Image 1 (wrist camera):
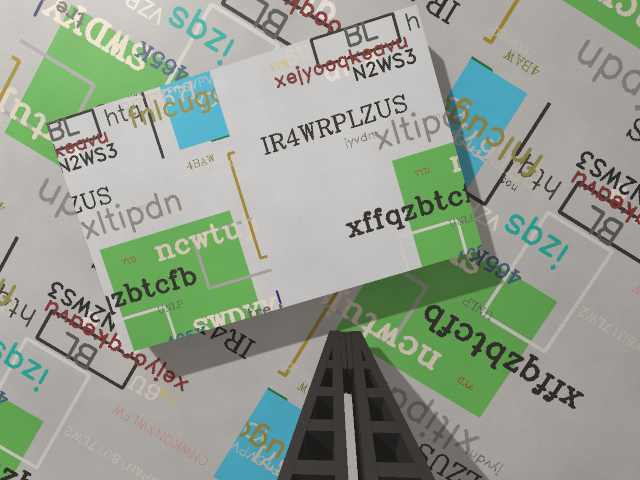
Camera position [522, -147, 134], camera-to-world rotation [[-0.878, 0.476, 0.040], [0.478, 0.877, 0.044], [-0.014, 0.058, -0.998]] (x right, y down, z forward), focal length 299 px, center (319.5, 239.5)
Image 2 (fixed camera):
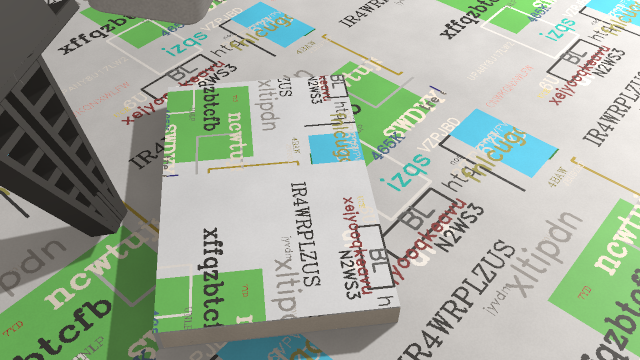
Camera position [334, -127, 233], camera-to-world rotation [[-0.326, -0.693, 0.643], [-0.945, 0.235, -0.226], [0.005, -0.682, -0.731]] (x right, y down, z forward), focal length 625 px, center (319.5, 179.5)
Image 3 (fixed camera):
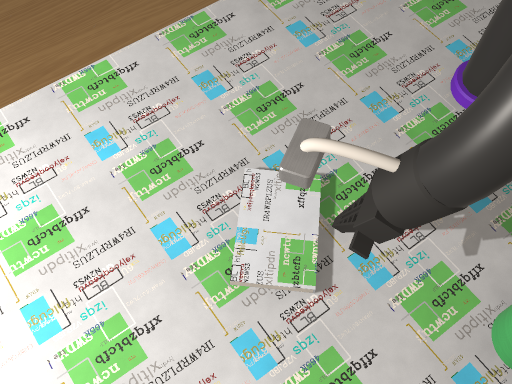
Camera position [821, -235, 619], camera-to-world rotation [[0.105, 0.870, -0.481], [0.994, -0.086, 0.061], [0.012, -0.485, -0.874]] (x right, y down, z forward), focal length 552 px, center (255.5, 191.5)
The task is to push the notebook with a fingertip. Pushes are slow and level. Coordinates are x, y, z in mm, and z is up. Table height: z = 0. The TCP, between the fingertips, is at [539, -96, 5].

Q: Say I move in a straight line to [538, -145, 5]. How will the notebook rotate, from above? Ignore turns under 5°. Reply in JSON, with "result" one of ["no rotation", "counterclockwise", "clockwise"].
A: {"result": "no rotation"}

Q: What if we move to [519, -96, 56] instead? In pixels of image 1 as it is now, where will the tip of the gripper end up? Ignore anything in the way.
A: [426, 386]

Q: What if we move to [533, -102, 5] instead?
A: [349, 325]
